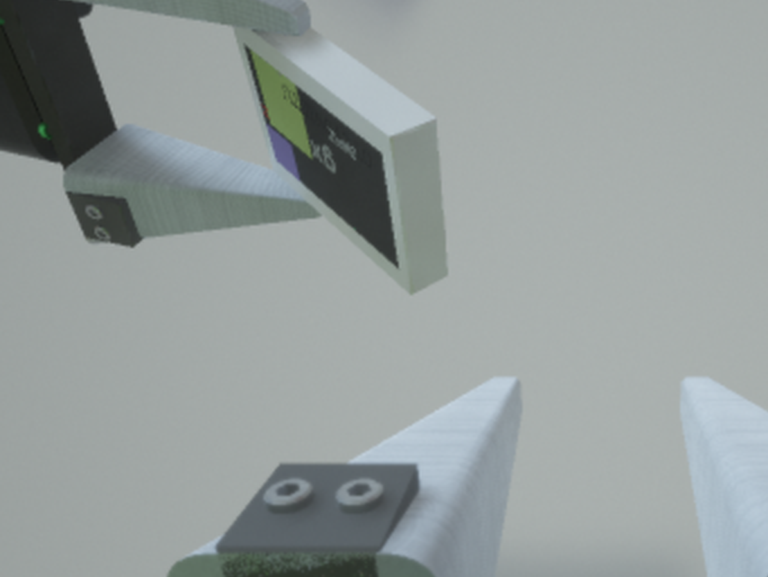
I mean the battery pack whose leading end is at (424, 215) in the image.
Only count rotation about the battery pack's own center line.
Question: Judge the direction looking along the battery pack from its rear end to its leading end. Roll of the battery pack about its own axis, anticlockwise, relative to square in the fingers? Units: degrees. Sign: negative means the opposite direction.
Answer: -4.9
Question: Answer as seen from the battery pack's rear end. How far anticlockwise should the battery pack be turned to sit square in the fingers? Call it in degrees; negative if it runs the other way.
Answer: 4.9
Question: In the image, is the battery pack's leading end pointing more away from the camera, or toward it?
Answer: Toward
